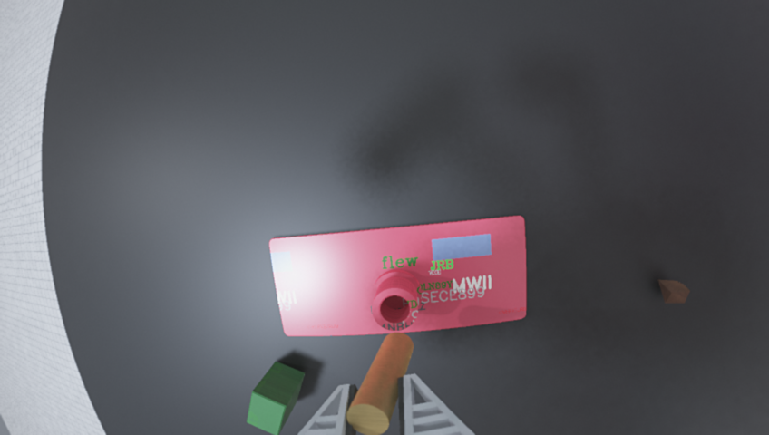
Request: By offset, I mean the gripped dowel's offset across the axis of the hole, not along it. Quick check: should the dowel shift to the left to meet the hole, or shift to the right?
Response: It should shift to the left.

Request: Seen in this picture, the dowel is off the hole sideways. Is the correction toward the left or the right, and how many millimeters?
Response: Toward the left, 2.6 mm

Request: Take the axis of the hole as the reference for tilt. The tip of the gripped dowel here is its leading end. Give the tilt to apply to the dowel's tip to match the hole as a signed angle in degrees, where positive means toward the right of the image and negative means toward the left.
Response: -8°

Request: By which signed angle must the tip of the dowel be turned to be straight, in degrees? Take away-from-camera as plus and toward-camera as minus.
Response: +3°

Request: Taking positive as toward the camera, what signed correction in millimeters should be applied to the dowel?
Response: +9.0 mm

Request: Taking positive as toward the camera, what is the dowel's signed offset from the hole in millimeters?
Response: -9.0 mm

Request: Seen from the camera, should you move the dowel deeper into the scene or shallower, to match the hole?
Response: Shallower
